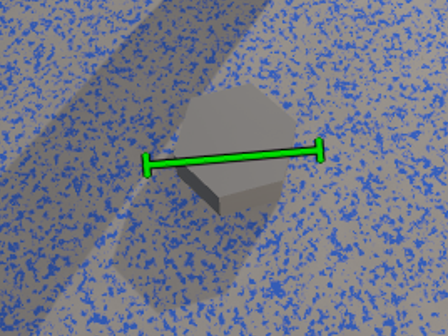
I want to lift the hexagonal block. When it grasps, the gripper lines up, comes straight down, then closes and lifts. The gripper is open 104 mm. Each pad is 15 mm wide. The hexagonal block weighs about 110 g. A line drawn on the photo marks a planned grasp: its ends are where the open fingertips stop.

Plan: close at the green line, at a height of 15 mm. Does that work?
Yes.
